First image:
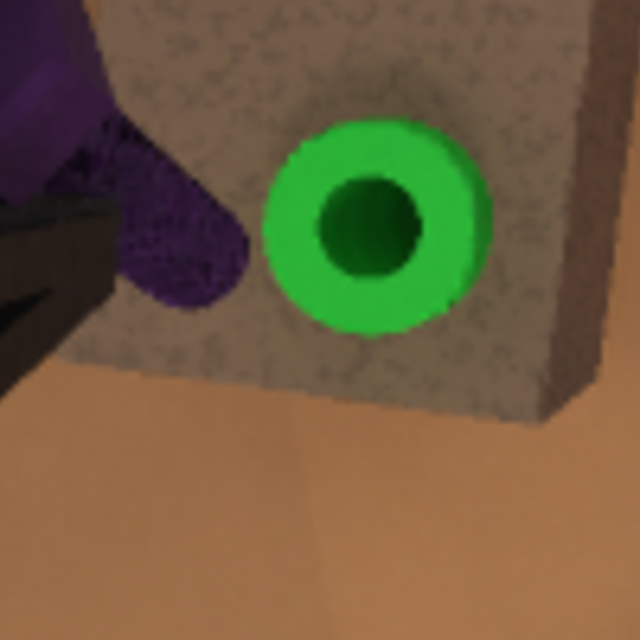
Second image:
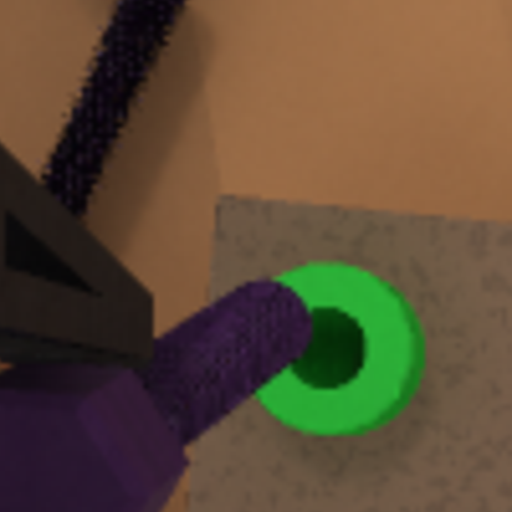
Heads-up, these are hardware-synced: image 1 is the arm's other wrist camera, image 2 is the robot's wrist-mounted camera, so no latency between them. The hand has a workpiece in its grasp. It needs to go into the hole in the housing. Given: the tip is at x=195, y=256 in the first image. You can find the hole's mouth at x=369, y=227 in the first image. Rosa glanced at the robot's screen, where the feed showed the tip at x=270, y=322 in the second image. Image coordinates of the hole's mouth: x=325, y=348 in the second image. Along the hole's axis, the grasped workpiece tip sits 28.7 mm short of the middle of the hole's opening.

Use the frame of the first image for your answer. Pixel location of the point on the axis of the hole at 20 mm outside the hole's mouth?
x=291, y=247
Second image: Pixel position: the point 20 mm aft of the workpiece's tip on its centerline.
x=178, y=386
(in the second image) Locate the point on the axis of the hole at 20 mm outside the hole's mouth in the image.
x=260, y=331
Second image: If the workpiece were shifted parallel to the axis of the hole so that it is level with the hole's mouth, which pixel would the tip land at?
x=362, y=347
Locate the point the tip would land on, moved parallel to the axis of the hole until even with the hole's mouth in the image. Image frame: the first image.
x=323, y=227
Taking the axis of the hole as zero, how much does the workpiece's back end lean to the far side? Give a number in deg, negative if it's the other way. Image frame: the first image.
-7
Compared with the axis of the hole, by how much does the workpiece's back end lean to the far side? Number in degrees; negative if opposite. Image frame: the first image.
-7
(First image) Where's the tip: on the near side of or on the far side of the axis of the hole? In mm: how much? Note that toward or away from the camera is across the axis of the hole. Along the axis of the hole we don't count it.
4 mm to the far side
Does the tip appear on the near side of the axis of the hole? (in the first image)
no
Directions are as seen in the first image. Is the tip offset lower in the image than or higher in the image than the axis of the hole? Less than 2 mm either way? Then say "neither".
neither
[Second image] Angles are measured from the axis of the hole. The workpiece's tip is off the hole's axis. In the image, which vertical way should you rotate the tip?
Down
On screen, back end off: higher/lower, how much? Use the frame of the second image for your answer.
Lower, 19°
